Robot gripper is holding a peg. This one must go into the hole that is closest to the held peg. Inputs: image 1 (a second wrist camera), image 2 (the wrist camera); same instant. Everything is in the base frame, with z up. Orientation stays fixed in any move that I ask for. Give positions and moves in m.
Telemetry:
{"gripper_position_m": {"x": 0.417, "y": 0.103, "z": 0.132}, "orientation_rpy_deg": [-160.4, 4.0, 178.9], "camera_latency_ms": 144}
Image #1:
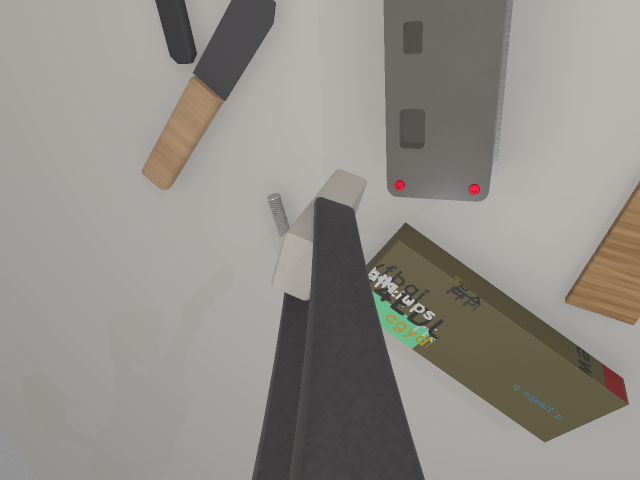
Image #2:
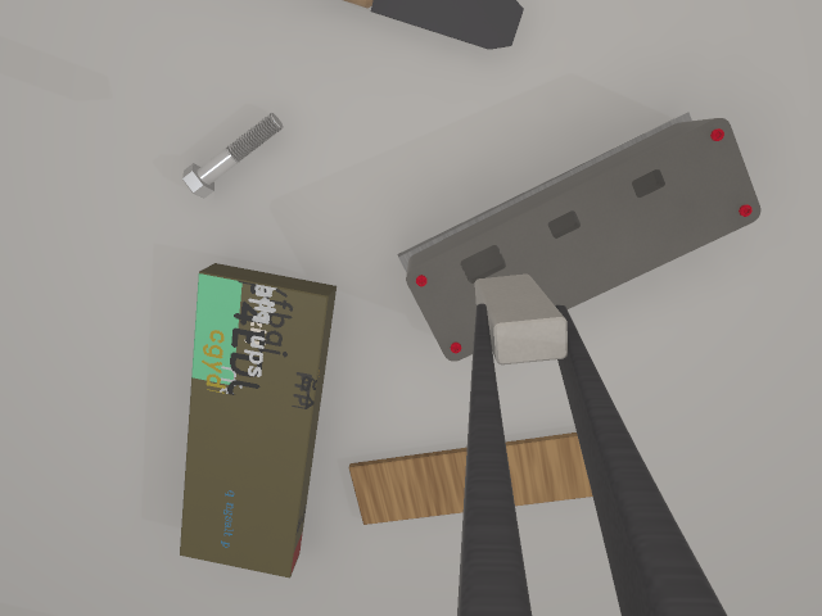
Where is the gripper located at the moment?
{"x": 0.417, "y": 0.103, "z": 0.132}
